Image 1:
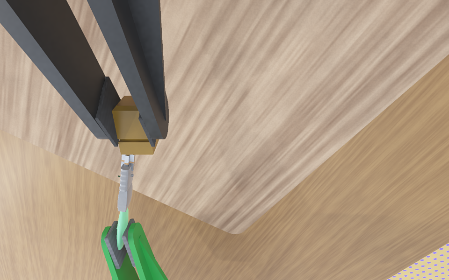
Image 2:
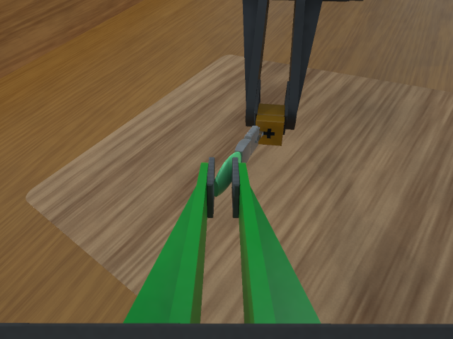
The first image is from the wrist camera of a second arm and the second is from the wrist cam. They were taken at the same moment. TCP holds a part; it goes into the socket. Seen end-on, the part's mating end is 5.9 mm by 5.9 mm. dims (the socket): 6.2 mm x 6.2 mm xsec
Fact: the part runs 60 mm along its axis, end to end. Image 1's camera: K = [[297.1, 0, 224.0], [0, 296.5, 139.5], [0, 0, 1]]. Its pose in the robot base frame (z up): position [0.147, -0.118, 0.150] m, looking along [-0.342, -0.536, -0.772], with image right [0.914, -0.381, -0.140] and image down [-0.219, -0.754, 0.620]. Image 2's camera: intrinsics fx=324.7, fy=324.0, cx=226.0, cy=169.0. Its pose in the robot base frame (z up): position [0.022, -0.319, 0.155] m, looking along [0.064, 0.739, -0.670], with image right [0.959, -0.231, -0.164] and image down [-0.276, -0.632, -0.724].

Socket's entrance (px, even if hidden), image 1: [141, 146]
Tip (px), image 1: [128, 153]
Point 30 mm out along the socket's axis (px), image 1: [148, 195]
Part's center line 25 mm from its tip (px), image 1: [125, 195]
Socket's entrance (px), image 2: [269, 133]
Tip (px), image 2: [258, 132]
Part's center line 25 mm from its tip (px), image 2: [243, 151]
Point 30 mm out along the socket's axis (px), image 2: [265, 164]
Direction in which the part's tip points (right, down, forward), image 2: [0.36, -0.47, 0.81]
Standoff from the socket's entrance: 0.25 cm
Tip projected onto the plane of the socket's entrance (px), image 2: [258, 130]
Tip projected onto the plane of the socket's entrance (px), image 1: [128, 148]
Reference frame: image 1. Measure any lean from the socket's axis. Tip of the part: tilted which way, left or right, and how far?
13° to the right
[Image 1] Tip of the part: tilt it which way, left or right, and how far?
13° to the left
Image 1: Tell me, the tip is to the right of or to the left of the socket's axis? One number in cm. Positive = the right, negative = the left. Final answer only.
-0.61
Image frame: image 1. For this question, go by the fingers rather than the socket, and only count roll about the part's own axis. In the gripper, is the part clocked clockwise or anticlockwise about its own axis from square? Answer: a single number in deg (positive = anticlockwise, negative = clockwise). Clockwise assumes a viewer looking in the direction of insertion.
0
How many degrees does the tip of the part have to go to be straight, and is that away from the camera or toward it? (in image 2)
4°, toward the camera
